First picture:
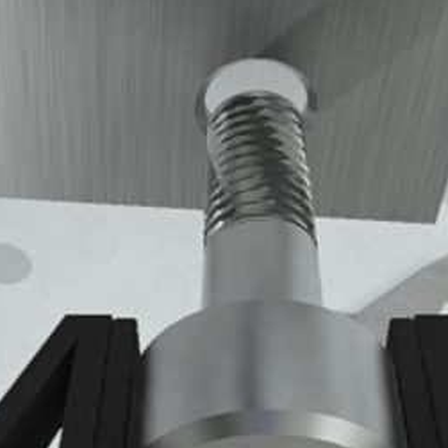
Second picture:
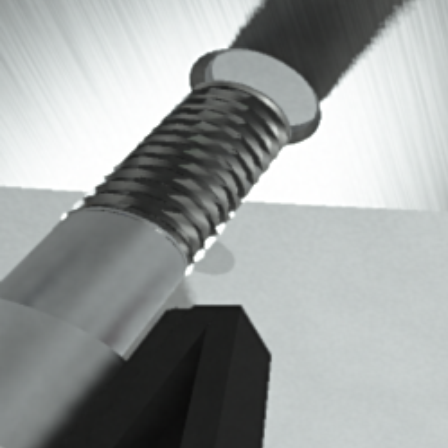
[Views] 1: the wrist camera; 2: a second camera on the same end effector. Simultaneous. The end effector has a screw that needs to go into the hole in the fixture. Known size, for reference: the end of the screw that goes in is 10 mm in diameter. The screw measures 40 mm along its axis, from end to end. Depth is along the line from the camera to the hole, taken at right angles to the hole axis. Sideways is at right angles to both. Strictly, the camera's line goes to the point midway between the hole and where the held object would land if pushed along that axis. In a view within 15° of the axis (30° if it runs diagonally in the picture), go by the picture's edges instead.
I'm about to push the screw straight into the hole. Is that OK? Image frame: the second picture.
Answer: Yes. It's lined up and straight, so slide it straight in.
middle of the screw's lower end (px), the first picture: x=256, y=127
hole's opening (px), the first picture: x=256, y=109
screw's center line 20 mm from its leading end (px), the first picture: x=261, y=278
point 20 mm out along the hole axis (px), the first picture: x=260, y=252
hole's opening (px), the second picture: x=256, y=99
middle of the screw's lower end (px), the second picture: x=241, y=117
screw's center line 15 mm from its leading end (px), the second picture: x=145, y=225
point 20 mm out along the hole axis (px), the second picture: x=130, y=242
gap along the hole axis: 2.9 mm
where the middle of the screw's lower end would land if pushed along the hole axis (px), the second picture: x=256, y=100
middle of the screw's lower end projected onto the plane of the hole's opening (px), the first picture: x=256, y=110
